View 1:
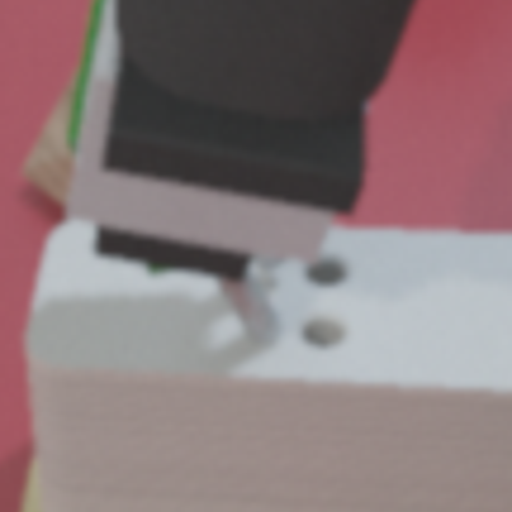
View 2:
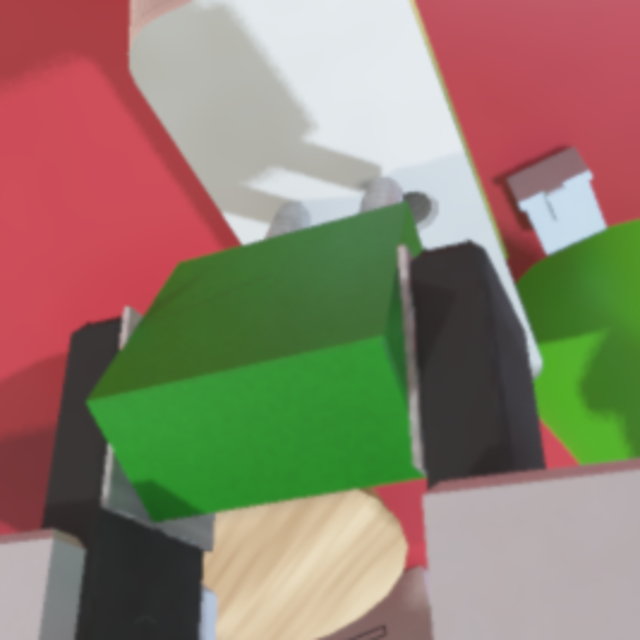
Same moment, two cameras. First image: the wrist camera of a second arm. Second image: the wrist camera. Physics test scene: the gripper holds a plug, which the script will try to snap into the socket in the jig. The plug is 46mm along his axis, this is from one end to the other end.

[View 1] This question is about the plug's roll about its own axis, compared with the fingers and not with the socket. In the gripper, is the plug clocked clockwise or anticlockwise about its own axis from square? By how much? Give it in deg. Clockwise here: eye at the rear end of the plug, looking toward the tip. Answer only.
anticlockwise, 0.8°
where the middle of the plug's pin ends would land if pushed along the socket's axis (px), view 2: x=335, y=196
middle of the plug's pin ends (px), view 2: x=337, y=207
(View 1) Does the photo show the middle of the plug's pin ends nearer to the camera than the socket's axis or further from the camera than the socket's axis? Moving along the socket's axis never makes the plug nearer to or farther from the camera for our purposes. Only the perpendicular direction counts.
nearer
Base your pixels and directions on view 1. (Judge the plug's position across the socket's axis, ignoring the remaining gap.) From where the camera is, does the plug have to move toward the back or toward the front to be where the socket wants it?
back
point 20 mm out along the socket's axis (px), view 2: x=400, y=342
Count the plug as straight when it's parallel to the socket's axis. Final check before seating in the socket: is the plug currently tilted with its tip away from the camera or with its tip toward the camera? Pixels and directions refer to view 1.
It is tilted with its tip 9.7° away from the camera.
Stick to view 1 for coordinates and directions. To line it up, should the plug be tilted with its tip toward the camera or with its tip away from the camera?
Tilt it 9.7° with its tip toward the camera.
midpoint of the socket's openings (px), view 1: x=324, y=298
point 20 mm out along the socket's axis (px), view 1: x=327, y=176
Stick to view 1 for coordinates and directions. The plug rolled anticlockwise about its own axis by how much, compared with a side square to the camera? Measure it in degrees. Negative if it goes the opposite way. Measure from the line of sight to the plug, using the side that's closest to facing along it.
-26.4
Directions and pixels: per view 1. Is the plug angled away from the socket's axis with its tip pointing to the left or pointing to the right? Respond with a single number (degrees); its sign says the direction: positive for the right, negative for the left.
20.8
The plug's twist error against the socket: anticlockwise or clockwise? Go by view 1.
The twist error is clockwise.
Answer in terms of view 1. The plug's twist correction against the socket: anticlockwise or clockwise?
The twist correction is anticlockwise.
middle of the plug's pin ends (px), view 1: x=268, y=292
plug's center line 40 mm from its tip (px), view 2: x=271, y=397
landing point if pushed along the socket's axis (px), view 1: x=268, y=305
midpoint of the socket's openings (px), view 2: x=368, y=230
